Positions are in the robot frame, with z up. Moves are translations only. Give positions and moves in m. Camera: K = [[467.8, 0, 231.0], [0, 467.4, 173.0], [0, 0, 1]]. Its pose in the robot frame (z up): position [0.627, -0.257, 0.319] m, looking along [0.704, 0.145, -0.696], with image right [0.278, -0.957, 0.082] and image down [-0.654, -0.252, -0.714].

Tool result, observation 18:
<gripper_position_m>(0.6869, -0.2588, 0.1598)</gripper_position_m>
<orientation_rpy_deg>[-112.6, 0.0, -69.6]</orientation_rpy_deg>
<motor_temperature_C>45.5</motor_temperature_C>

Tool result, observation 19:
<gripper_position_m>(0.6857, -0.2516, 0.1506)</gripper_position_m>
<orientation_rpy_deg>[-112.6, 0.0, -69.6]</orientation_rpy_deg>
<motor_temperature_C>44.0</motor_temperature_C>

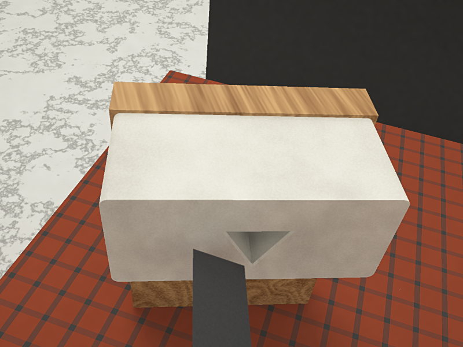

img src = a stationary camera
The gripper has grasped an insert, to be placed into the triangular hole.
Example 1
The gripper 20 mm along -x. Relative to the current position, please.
(-0.0200, 0.0000, 0.0000)
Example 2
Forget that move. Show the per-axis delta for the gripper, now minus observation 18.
(-0.0012, 0.0072, -0.0092)
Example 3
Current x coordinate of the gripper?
0.6857
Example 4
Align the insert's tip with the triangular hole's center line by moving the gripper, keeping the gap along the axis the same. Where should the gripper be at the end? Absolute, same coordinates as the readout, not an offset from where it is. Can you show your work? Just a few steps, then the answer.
Now at (0.6857, -0.2516, 0.1506)
Move by (0.0074, -0.0200, -0.0001)
x: 0.6857 + 0.0074 = 0.6931
y: -0.2516 - 0.0200 = -0.2716
z: 0.1506 - 0.0001 = 0.1505
=> (0.6931, -0.2716, 0.1505)
